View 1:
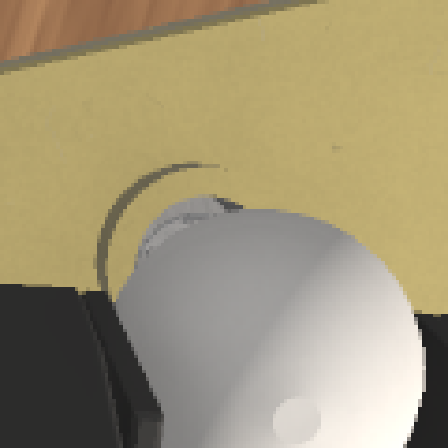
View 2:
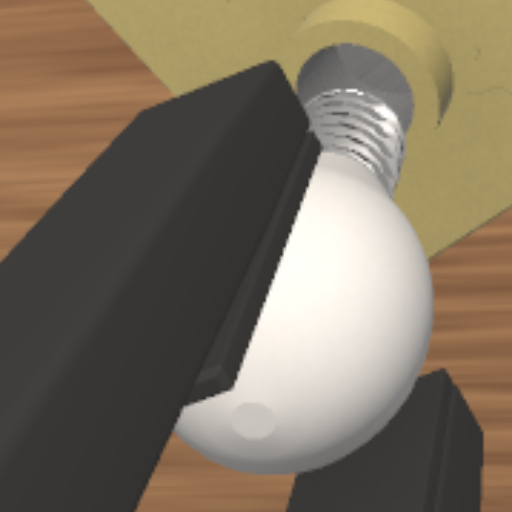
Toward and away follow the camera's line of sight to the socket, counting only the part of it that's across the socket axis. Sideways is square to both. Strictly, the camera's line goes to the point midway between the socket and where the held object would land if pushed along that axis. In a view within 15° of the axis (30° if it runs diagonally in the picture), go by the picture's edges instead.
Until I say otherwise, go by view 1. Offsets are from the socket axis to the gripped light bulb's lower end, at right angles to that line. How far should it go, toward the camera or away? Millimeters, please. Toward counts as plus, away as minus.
-1.8 mm
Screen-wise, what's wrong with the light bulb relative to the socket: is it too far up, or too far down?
It's too far down on the screen.
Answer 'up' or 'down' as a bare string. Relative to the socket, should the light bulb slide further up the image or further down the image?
up
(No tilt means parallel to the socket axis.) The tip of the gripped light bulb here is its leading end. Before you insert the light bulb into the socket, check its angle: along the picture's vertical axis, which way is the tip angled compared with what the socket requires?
Up
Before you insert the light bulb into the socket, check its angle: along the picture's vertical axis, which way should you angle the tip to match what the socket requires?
Down
